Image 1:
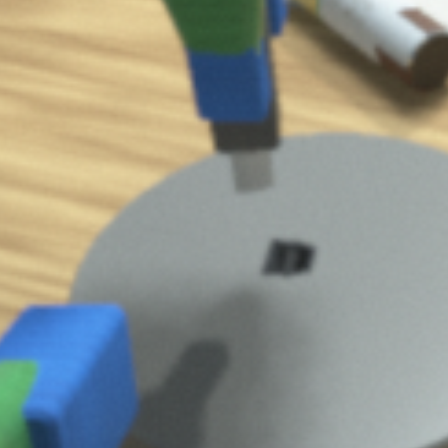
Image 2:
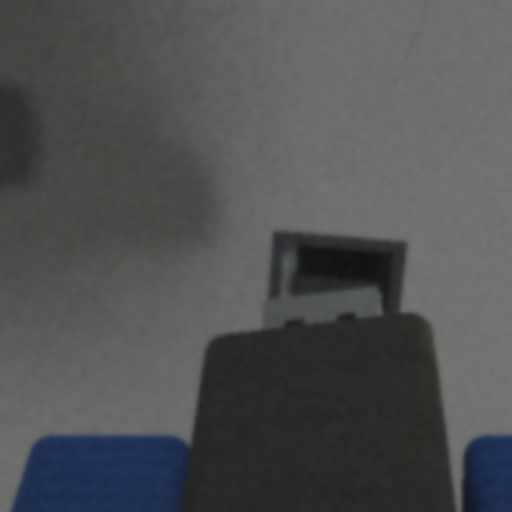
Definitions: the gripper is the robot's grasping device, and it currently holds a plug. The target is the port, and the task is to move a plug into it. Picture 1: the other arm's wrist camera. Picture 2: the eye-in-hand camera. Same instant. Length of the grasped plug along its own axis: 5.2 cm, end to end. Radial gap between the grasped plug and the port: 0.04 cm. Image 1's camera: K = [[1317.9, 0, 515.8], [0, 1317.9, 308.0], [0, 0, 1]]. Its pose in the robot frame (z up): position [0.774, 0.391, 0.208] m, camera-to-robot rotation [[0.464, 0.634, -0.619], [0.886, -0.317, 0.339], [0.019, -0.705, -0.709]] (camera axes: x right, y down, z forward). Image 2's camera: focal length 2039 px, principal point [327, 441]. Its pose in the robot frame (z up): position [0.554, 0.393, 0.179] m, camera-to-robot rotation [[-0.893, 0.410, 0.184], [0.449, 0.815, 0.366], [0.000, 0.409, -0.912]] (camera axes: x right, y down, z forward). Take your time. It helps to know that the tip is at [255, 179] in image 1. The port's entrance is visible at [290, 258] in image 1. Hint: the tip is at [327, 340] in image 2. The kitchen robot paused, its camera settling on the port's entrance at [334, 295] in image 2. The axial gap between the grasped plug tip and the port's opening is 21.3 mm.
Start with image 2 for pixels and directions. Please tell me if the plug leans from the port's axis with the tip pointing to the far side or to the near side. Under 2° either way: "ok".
ok
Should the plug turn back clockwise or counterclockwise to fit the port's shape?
clockwise
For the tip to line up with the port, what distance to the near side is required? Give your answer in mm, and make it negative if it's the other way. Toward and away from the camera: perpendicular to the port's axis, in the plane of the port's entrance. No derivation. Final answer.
-4
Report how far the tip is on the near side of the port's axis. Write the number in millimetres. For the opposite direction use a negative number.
4
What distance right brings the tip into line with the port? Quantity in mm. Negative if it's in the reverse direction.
1
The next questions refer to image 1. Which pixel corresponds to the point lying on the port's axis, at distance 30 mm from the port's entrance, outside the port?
[273, 141]
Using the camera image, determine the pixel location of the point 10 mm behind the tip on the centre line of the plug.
[249, 137]
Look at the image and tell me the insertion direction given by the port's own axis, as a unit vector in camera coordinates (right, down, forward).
[-0.02, 0.71, 0.71]
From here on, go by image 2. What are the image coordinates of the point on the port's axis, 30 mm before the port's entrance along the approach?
[336, 448]
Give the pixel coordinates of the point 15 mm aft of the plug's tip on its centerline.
[327, 426]
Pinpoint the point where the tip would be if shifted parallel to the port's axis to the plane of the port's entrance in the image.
[327, 243]
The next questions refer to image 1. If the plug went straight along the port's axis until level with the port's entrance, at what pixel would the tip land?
[268, 260]
